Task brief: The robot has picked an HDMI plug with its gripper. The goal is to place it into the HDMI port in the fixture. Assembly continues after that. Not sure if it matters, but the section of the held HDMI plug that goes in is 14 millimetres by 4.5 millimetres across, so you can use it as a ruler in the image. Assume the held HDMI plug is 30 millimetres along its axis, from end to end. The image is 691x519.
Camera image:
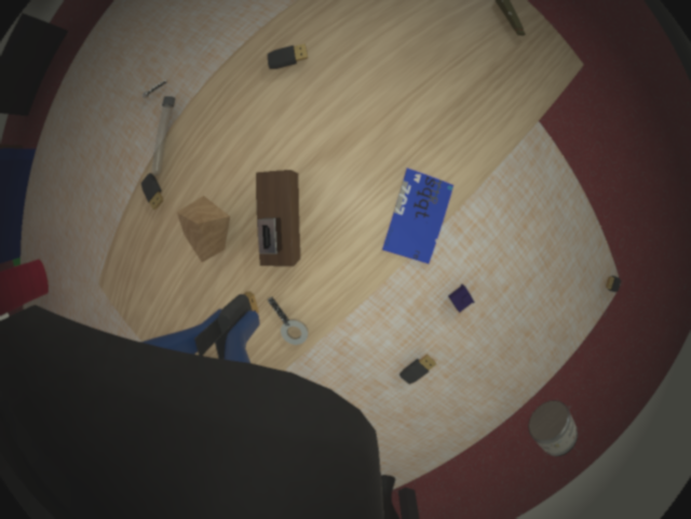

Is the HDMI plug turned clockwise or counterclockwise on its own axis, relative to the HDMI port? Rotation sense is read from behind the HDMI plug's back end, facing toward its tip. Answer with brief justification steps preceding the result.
Across its tip, its midline runs from (249, 291) to (256, 315)
Matched to the HDMI port, that would run from (251, 290) to (254, 315)
So it's rolled about 8° counterclockwise
Final answer: counterclockwise
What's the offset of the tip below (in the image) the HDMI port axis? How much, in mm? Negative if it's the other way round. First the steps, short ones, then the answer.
Tip at (253, 303), HDMI port at (266, 236)
Gap along the axis ≈ 25.9 mm
Pushed straight in, it lands at (268, 287)
Its miss has a component of 50.9 px down in the image
Scale that way ≈ 1.63 px/mm
Offset = 50.9 / 1.63 = 31.2 mm
Final answer: 31.2
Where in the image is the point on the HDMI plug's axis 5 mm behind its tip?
(249, 307)
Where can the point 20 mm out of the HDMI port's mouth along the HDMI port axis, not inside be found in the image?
(253, 242)
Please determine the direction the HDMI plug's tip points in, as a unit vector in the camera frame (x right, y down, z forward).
[0.06, -0.24, 0.97]
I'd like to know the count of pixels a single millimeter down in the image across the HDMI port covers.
1.7
